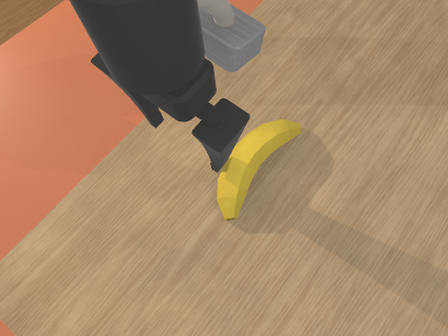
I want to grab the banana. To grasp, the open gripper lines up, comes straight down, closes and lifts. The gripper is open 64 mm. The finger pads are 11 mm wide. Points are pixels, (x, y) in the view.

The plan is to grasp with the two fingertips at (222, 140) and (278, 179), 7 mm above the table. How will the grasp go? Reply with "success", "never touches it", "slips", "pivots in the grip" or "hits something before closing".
success
